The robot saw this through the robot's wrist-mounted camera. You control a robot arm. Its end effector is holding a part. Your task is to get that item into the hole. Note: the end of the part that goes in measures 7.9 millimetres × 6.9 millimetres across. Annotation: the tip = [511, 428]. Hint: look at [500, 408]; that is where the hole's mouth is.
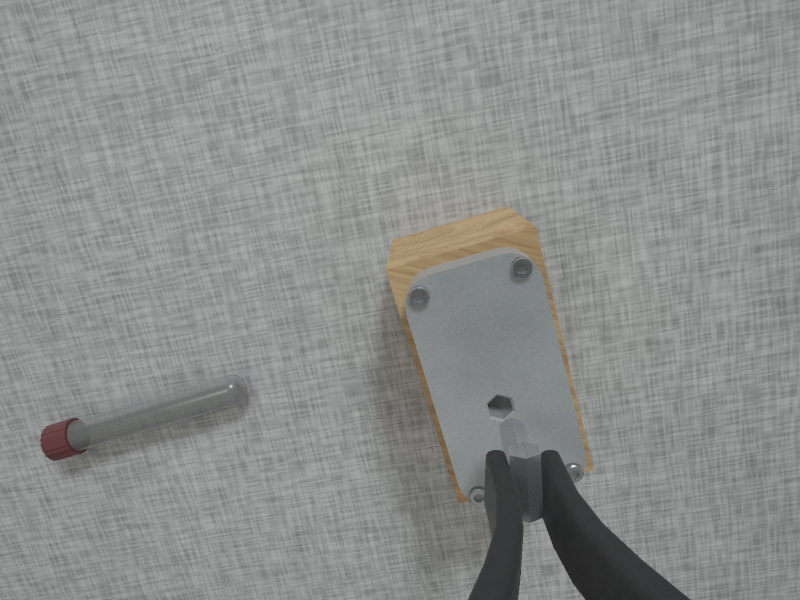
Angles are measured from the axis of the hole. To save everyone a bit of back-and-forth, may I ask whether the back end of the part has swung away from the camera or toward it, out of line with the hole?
Toward
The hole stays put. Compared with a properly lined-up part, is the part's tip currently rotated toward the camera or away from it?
The tip is rotated 2° away from the camera.
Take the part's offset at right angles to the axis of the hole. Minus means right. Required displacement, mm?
1.2 mm
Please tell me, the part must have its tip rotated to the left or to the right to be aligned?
To the left.
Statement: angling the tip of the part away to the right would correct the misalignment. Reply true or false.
false
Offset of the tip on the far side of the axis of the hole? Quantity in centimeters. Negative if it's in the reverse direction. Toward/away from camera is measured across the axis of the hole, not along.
-0.35
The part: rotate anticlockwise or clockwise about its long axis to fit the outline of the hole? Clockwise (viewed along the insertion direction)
anticlockwise
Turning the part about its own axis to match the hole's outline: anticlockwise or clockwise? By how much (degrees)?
11° anticlockwise
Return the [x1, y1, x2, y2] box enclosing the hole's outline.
[488, 396, 513, 419]
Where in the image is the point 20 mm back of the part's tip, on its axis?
[519, 464]
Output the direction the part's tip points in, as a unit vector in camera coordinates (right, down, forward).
[0.08, -0.25, 0.97]
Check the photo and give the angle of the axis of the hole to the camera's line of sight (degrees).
27
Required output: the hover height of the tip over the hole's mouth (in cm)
2.11
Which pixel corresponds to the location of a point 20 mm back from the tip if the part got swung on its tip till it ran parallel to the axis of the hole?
[523, 465]
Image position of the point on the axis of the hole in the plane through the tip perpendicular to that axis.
[510, 440]
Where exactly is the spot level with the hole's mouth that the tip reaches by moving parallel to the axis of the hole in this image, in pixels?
[501, 397]
